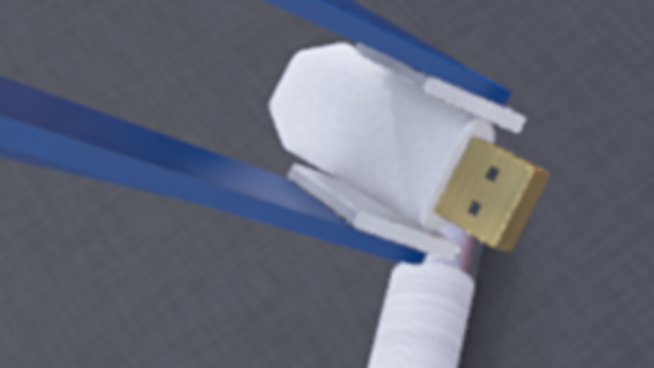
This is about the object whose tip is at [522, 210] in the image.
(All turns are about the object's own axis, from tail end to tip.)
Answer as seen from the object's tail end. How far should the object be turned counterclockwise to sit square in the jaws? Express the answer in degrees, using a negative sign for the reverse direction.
+1
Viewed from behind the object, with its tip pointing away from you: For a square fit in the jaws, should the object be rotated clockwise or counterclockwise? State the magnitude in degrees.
1° counterclockwise
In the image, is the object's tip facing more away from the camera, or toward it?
toward
